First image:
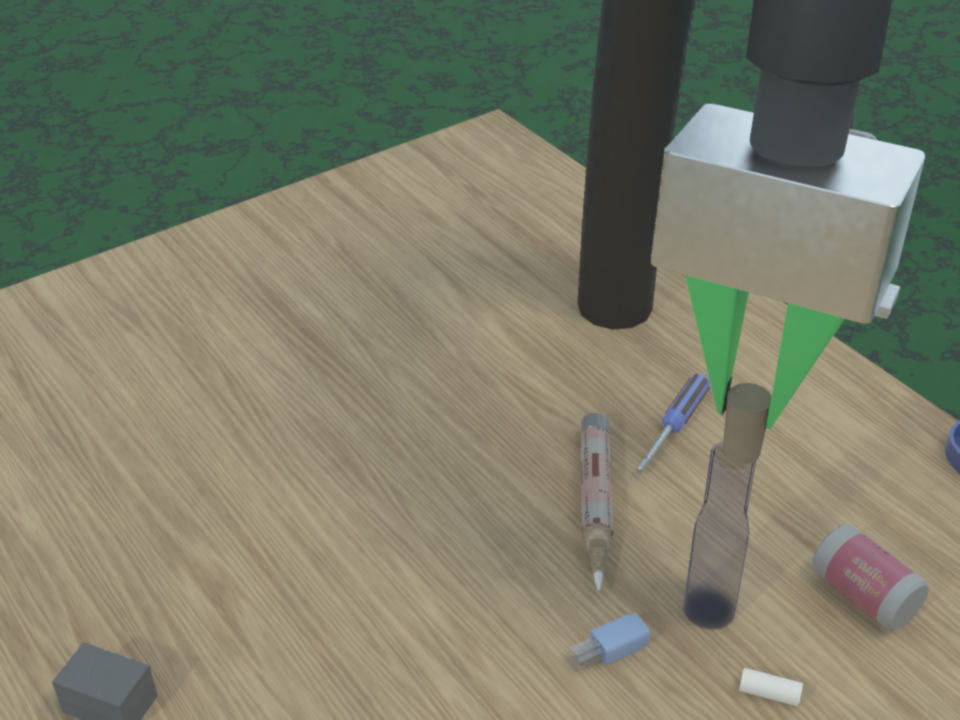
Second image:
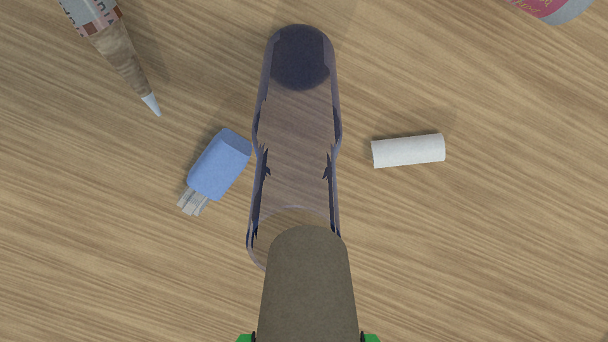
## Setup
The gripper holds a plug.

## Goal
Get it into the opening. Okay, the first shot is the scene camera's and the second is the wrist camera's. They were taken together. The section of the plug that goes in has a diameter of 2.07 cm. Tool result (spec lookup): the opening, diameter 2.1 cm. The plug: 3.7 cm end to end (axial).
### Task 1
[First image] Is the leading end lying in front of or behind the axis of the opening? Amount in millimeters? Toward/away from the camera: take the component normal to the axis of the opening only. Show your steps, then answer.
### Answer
The first image: leading end at [741, 450], opening at [733, 455]
The second image: leading end at [307, 256], opening at [293, 244]
Let g be the gap along the axis, d the offset away from the first image's camera, and s the offset to the right in the first image
s ≈ 3.5 mm
In the first image it looks 2.8 mm out along the axis: 0.73 g + 0.68 d = 2.8
In the second image it looks 2.7 mm out along the axis: 0.64 g - 0.75 d - 0.19 s = 2.7
Solving: g = 4.5 mm, d = -0.7 mm
So: in front, 0.7 mm
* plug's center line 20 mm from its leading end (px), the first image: [746, 422]
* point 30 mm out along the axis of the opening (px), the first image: [740, 411]
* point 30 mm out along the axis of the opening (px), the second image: [290, 338]
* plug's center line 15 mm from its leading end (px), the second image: [307, 301]
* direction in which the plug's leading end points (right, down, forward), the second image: [0.00, -0.54, 0.84]
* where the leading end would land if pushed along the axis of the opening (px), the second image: [307, 244]
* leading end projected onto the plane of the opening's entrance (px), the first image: [740, 457]

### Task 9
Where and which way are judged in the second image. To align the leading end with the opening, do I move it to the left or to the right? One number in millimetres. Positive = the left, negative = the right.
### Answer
3.6
